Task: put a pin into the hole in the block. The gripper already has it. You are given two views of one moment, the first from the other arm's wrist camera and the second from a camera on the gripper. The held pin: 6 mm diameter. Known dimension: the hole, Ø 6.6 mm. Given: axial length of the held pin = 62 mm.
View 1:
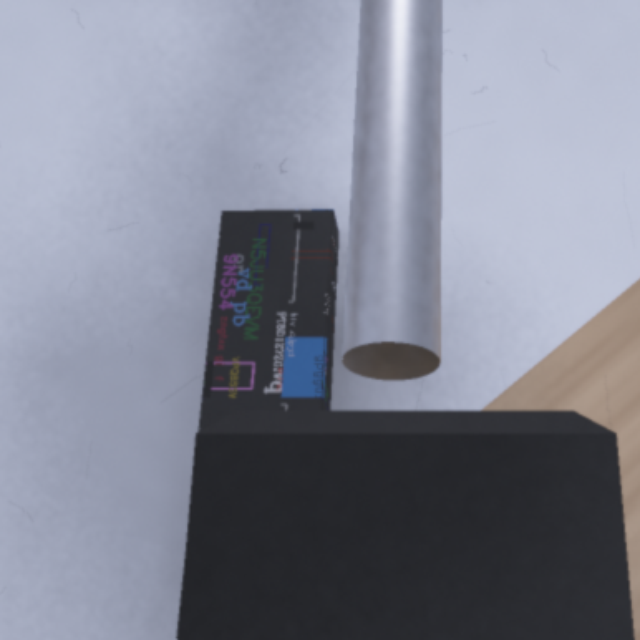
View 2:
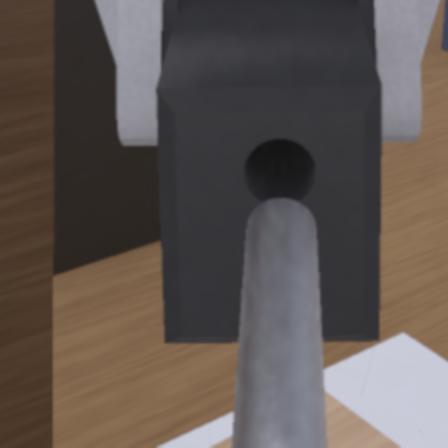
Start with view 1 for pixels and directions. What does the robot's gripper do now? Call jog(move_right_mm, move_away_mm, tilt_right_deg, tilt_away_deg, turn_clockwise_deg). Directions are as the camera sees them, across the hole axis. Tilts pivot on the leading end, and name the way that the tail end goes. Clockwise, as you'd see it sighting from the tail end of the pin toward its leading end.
jog(0.0, -2.7, -1, -2, 0)
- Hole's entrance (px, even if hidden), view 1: (390, 442)
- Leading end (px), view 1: (391, 361)
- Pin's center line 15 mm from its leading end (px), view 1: (397, 155)
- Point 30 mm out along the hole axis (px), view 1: (393, 14)
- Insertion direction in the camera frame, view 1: [0.00, 0.91, -0.42]
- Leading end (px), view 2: (281, 229)
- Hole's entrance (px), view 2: (279, 172)
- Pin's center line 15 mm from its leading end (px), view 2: (280, 333)
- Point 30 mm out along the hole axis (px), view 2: (286, 367)
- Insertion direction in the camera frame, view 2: [-0.01, -0.20, 0.98]
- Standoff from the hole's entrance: 6 mm
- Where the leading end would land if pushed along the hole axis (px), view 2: (280, 200)
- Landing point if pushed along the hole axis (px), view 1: (390, 455)
